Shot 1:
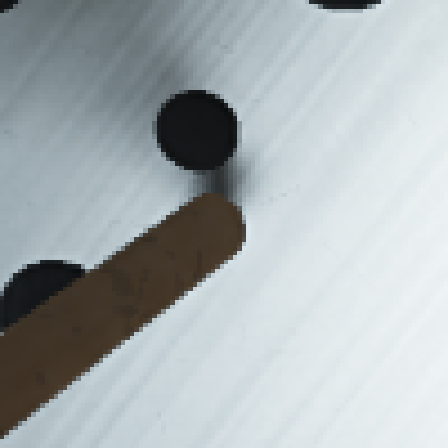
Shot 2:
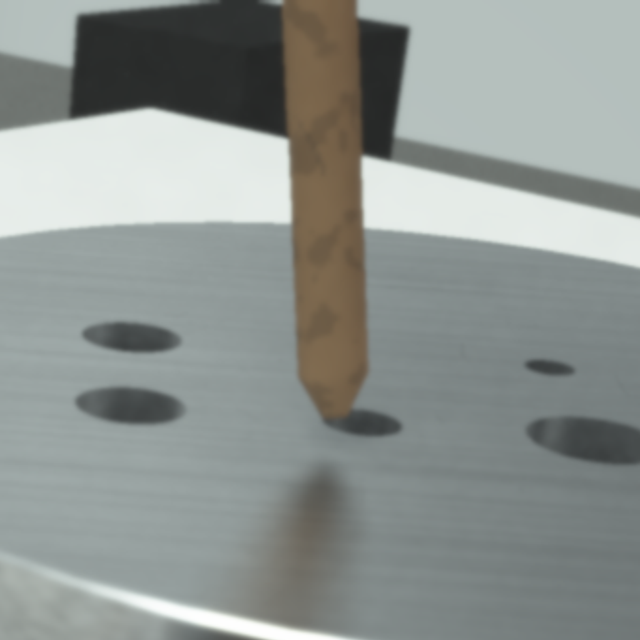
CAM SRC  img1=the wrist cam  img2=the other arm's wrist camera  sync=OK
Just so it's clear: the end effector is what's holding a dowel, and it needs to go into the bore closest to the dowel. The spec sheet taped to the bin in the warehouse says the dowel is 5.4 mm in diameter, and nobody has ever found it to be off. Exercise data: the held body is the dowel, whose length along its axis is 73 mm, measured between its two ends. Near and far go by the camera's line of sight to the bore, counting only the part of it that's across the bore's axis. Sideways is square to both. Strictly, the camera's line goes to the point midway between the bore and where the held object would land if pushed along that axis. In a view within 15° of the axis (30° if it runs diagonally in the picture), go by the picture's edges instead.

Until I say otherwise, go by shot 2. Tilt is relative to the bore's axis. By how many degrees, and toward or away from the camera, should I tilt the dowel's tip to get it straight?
10 degrees, away from the camera.
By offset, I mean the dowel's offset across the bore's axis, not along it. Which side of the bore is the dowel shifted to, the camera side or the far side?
The camera side, 6 mm.
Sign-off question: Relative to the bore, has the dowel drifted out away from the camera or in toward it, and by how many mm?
In toward the camera, 6 mm
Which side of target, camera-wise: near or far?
Near.
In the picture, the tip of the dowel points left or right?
right
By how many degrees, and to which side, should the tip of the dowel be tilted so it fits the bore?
10° to the left
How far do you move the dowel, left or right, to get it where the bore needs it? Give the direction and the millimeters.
2 mm right
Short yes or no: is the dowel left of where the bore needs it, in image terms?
Yes
